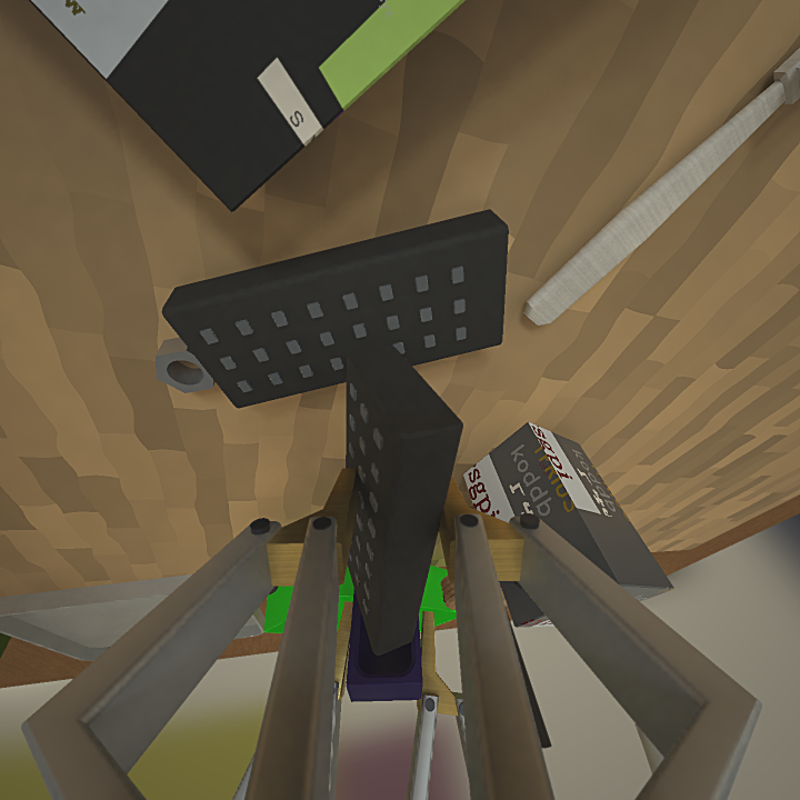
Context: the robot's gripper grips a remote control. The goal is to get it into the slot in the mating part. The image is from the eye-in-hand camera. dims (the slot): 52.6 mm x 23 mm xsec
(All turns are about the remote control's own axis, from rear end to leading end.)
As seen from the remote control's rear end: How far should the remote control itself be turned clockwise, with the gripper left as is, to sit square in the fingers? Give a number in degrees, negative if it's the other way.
+21
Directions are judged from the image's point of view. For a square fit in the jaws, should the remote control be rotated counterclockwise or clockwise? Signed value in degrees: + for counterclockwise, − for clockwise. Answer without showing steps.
-21
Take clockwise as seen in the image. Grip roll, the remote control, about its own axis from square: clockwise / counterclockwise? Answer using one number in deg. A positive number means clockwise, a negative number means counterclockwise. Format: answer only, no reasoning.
-21
